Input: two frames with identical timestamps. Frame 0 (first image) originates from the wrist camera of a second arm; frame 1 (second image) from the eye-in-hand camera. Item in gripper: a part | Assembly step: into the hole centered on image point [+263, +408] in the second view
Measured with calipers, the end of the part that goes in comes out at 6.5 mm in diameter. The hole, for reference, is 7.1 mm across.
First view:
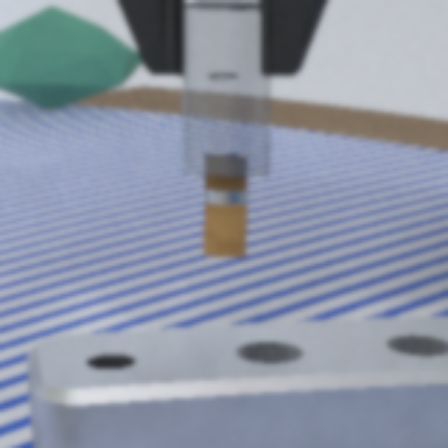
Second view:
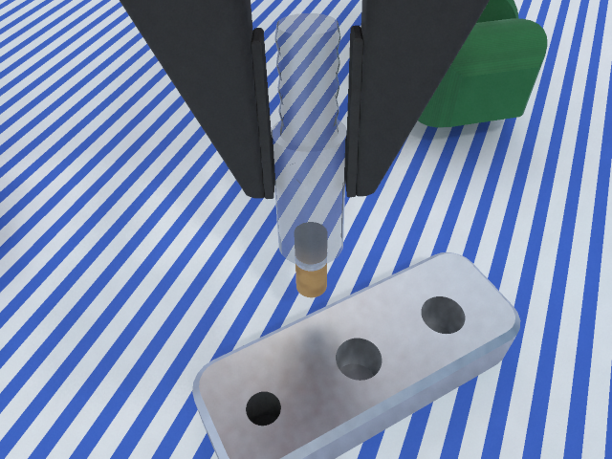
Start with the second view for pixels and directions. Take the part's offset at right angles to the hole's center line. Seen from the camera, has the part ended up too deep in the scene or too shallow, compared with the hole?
Too deep
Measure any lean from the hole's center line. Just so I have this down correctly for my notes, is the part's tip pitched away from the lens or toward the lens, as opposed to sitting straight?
Toward
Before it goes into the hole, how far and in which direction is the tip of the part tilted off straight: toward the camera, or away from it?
9.2° toward the camera
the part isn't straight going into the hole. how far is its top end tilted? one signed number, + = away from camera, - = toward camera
+9.2°
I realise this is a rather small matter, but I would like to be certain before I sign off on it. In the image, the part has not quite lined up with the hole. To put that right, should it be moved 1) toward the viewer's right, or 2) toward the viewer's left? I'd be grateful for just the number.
2
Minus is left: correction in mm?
-11 mm
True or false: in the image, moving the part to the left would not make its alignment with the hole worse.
True
